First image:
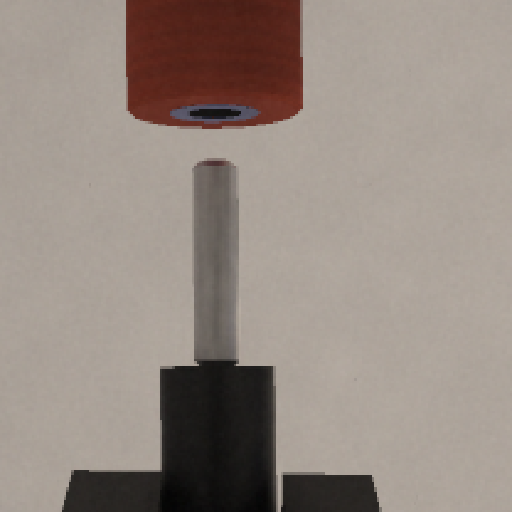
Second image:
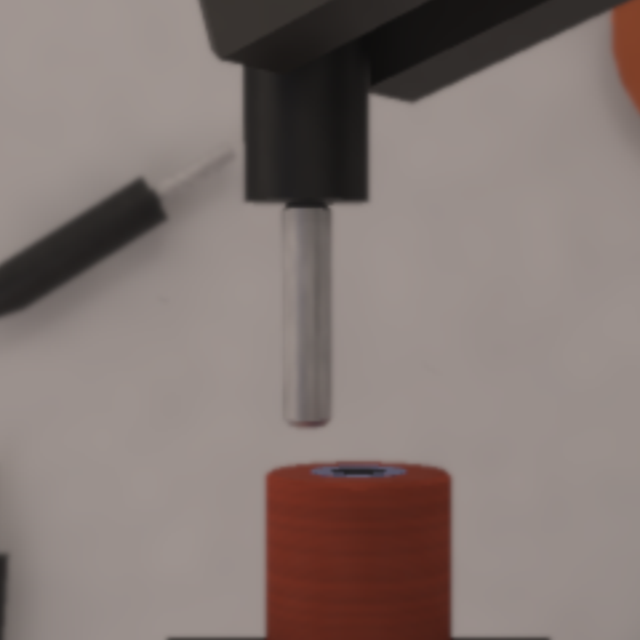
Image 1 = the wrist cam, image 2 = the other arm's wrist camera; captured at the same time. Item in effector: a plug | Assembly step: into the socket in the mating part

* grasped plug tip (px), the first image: (215, 162)
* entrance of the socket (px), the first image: (214, 113)
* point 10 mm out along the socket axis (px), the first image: (216, 230)
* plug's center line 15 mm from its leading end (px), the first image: (217, 332)
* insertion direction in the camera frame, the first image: [-0.01, -1.00, 0.05]
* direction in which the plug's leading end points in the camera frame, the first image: [-0.01, -1.00, 0.06]
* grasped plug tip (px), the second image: (307, 426)
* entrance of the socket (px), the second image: (358, 471)
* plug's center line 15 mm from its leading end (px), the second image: (306, 239)
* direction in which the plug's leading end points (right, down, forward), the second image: [0.00, 0.99, 0.12]
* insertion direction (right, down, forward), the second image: [0.00, 0.99, 0.12]
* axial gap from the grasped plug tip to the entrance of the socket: 3 mm
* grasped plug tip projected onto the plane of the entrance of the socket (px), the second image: (307, 467)
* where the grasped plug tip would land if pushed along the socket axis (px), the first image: (214, 124)

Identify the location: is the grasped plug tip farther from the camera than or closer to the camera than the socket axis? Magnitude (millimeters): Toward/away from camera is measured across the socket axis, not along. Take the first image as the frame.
5 mm farther

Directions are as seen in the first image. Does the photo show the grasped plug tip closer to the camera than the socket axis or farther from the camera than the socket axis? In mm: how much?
5 mm farther

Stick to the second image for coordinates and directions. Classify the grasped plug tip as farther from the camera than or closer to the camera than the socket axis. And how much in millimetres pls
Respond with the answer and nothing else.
3 mm farther

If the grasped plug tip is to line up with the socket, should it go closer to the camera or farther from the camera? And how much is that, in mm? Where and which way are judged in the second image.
3 mm closer
